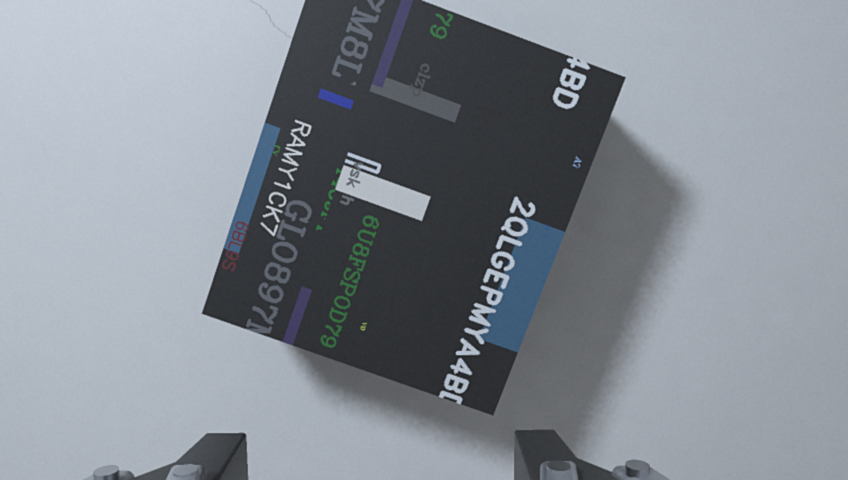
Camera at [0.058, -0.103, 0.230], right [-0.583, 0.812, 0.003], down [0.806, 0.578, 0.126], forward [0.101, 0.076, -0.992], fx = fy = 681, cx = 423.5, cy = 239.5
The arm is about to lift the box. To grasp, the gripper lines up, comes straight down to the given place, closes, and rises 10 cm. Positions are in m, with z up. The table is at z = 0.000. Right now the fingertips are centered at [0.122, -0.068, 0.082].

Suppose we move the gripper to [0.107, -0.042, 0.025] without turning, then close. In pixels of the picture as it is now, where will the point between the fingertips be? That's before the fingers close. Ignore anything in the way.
[488, 395]

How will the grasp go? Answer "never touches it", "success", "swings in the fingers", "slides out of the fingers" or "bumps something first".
slides out of the fingers
